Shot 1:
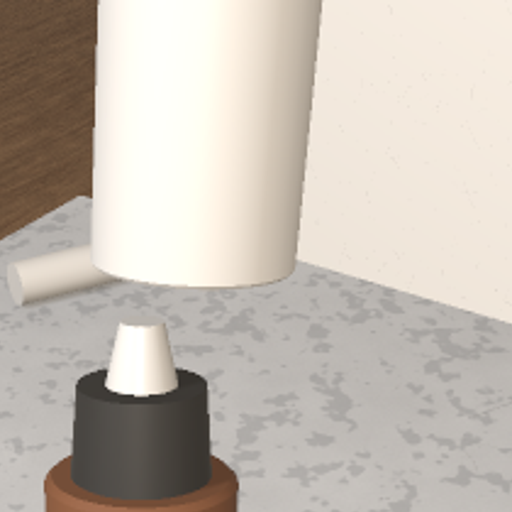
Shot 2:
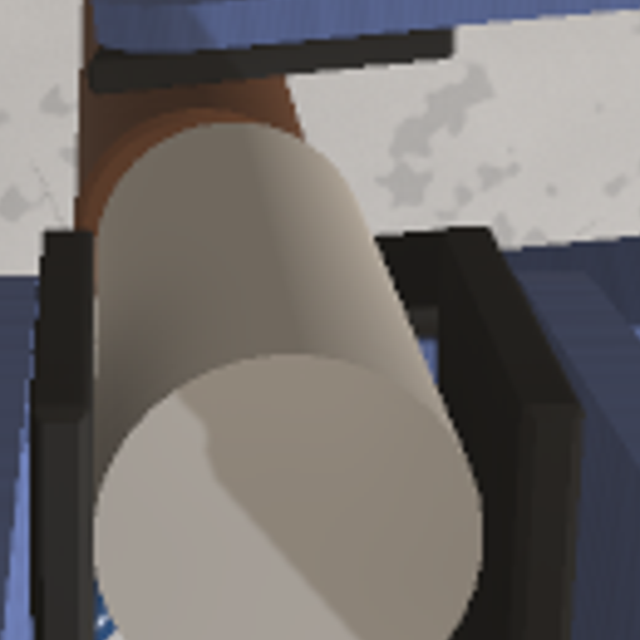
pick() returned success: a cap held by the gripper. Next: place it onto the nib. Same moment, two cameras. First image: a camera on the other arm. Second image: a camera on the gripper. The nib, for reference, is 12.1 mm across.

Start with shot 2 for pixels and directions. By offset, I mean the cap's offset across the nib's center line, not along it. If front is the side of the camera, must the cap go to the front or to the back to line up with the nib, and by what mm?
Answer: To the back, 3.7 mm.
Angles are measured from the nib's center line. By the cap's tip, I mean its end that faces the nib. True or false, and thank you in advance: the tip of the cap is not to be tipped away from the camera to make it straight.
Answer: True
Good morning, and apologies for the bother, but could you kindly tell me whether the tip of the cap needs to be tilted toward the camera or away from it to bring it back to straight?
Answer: Toward
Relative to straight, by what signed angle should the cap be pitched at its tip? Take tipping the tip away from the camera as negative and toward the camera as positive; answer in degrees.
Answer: +2°
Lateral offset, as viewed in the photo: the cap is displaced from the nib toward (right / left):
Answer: Right
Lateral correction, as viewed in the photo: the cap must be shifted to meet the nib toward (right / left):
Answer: Left
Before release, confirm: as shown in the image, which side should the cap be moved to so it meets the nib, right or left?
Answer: Left
